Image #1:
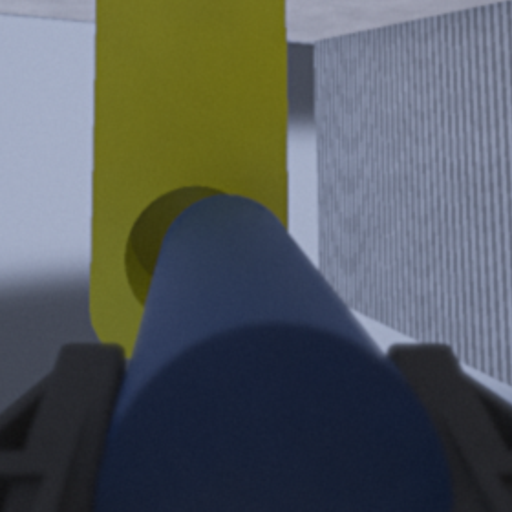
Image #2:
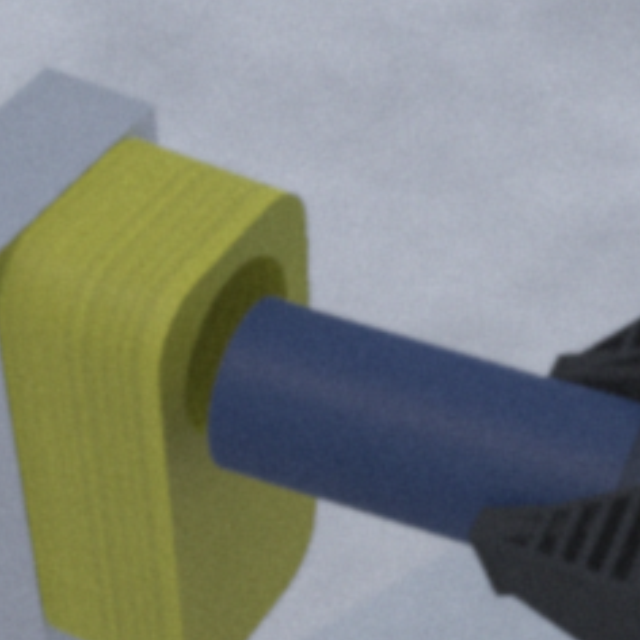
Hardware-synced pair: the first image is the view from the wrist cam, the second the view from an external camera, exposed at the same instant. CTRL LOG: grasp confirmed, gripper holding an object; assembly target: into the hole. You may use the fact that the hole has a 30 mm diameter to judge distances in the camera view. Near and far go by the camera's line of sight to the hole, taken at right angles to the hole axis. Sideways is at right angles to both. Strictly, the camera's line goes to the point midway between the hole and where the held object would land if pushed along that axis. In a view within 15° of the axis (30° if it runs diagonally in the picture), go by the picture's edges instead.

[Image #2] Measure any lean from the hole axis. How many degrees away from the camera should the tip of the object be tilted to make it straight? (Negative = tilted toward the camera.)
4°
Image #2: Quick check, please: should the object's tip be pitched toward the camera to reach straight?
No
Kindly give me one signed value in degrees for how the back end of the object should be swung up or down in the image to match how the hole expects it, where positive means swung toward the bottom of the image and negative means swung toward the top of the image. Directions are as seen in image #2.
+4°
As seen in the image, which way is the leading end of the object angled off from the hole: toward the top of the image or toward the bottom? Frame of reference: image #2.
bottom
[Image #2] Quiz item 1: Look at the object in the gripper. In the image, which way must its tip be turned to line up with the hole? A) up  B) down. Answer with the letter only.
A
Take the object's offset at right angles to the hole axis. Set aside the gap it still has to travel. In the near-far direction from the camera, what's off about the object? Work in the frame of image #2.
It's too near the camera.
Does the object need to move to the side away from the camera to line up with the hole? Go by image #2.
Yes
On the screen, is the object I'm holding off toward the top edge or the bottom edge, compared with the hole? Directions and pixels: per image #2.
bottom
